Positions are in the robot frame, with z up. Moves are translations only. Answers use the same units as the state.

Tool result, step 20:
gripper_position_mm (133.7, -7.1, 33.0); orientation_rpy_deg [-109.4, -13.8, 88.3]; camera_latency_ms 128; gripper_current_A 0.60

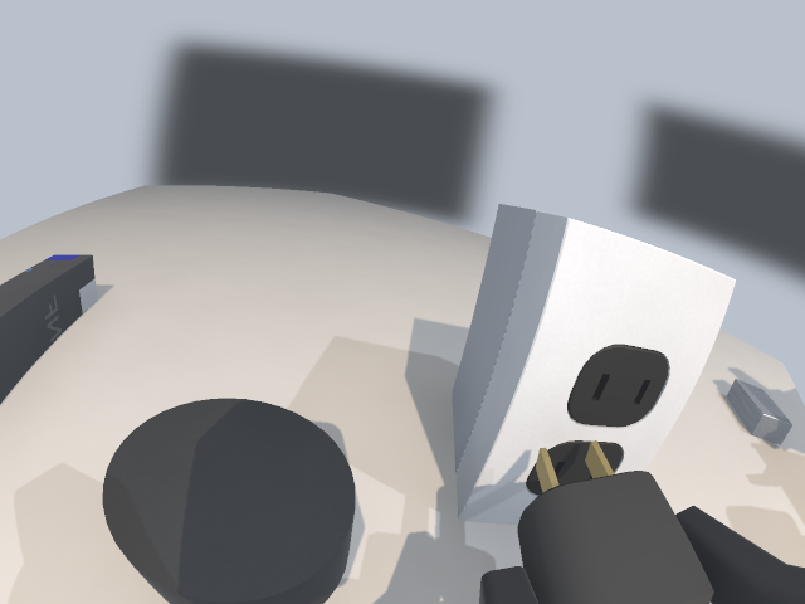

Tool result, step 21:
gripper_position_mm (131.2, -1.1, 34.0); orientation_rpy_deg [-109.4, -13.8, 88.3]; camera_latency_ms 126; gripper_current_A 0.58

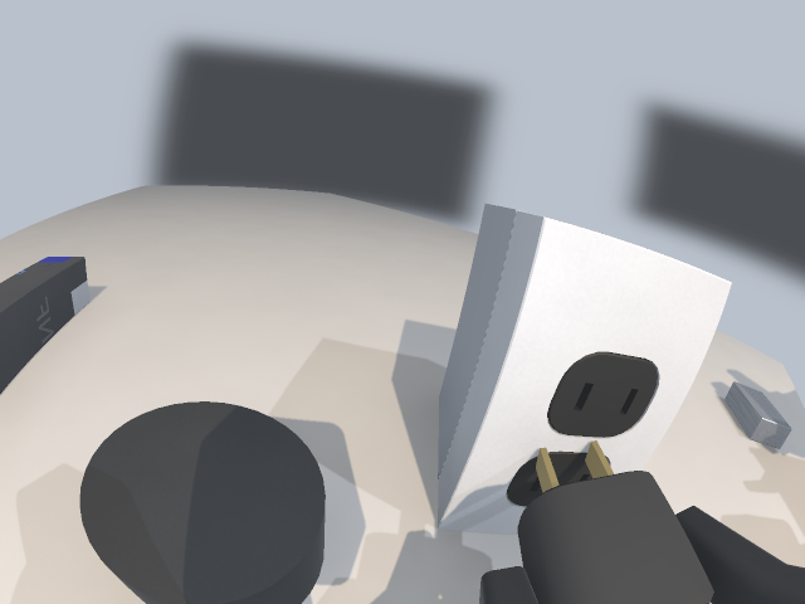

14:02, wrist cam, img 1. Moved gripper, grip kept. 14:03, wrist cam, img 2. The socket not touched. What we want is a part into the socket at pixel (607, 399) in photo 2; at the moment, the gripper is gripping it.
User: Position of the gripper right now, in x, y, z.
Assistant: (131.2, -1.1, 34.0)
